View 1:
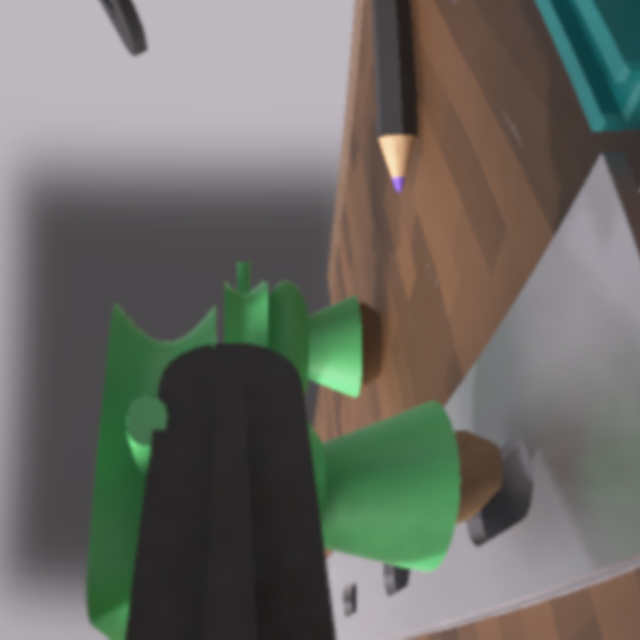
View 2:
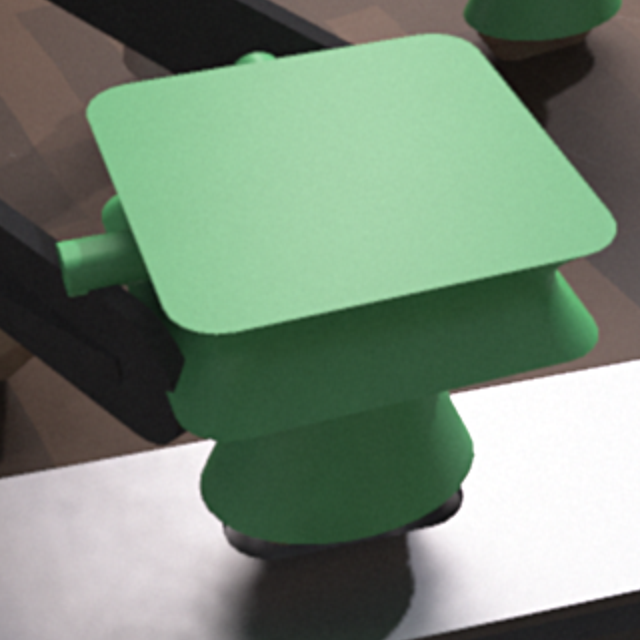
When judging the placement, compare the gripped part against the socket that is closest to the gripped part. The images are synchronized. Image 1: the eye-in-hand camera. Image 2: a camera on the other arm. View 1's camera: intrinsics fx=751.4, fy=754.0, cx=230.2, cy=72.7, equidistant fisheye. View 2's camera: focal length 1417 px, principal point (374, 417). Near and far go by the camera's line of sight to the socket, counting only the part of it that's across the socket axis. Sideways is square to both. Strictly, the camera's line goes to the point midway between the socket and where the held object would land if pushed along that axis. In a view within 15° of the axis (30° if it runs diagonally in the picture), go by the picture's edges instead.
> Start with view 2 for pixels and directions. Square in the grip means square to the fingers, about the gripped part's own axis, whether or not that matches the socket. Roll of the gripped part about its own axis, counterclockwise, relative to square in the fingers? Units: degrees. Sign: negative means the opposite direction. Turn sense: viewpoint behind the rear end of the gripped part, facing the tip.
-26
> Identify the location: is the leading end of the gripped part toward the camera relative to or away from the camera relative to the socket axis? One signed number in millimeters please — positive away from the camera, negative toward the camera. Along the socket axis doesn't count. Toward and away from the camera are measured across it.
-2.2
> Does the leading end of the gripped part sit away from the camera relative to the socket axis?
no
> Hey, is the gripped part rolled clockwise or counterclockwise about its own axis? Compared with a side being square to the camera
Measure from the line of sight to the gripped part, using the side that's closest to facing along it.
counterclockwise
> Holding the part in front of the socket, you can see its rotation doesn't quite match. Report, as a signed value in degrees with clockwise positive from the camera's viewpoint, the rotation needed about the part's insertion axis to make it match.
+4 degrees
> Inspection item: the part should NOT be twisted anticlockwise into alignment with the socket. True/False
True
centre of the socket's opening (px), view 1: (494, 496)
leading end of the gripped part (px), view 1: (480, 483)
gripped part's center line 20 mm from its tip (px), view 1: (336, 495)
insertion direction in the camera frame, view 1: [1.00, 0.00, 0.00]
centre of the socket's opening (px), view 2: (344, 508)
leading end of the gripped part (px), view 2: (339, 509)
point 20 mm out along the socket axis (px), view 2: (345, 385)
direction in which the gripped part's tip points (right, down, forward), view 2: [-0.02, 0.72, 0.69]
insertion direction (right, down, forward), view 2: [-0.02, 0.72, 0.69]
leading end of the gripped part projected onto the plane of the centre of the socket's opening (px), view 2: (339, 521)
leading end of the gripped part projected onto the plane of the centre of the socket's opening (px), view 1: (495, 481)
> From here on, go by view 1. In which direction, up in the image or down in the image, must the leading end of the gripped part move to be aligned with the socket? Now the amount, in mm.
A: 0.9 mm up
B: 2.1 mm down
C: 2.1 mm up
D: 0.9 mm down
B
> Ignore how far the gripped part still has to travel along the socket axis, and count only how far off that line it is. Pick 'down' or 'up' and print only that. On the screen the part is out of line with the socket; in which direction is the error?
up
